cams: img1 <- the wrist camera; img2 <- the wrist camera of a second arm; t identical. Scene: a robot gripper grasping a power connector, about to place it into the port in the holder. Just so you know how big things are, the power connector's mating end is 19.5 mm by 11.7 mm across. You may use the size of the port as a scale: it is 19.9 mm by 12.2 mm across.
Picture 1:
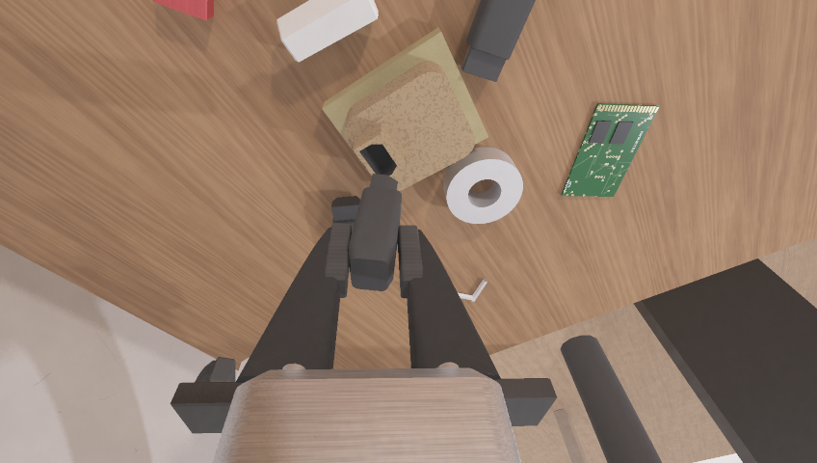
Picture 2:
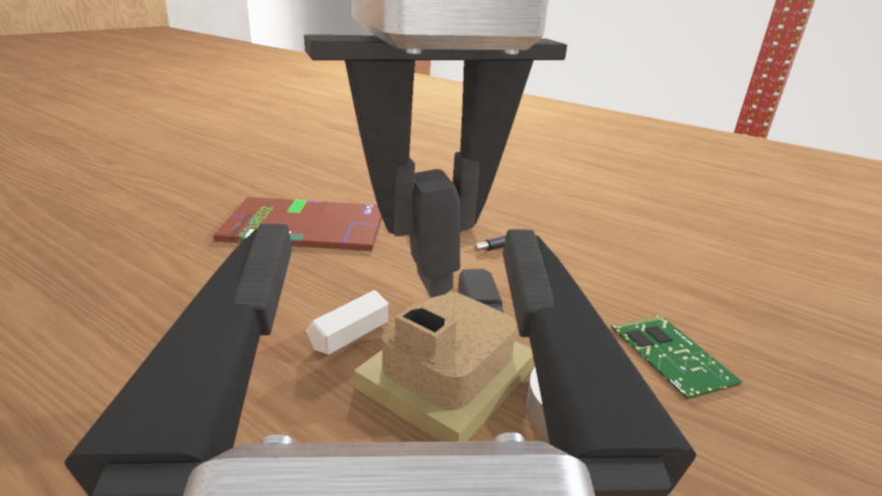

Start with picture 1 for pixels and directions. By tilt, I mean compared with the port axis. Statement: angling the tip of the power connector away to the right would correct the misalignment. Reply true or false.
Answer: false
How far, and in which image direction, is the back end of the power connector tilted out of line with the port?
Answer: 7° to the left
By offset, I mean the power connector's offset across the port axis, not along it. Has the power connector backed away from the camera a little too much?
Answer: Yes
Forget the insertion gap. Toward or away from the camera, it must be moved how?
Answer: Toward the camera
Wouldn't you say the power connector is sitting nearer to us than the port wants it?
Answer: No
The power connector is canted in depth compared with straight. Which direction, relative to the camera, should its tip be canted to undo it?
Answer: Away from the camera
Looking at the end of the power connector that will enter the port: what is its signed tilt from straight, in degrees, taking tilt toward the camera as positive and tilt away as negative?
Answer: 4°
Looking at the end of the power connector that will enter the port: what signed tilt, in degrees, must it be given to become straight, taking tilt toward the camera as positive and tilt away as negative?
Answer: -4°
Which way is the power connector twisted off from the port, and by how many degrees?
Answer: Clockwise, 34°
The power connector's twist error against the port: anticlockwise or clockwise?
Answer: The twist error is clockwise.
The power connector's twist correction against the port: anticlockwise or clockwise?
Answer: The twist correction is anticlockwise.
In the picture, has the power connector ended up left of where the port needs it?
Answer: No
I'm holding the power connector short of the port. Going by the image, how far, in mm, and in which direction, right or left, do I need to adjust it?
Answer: 2.3 mm, left
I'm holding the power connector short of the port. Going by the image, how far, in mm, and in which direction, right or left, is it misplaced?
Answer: 2.3 mm, right
